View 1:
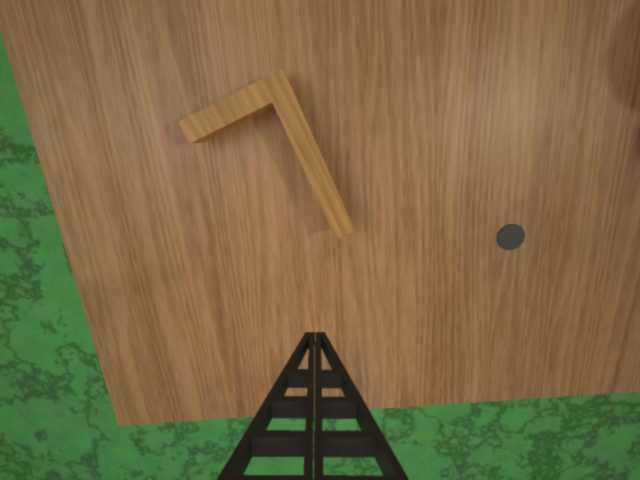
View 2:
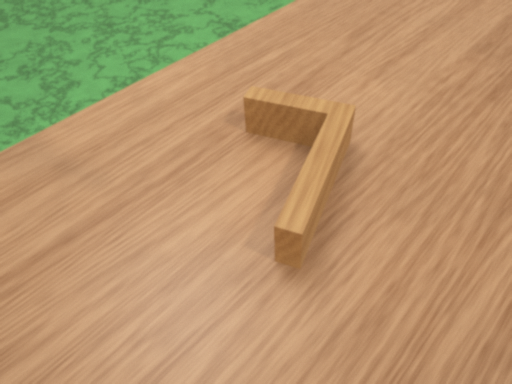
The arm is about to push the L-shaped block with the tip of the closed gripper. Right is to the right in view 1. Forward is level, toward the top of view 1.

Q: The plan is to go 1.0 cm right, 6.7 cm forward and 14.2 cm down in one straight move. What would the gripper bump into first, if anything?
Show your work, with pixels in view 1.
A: Path of the gripper's tip: (315, 337) to (328, 159)
Height above the table: 15.4 cm to 1.3 cm
After 13.5 cm, a finger hits the L-shaped block at (327, 178).
Answer: The L-shaped block
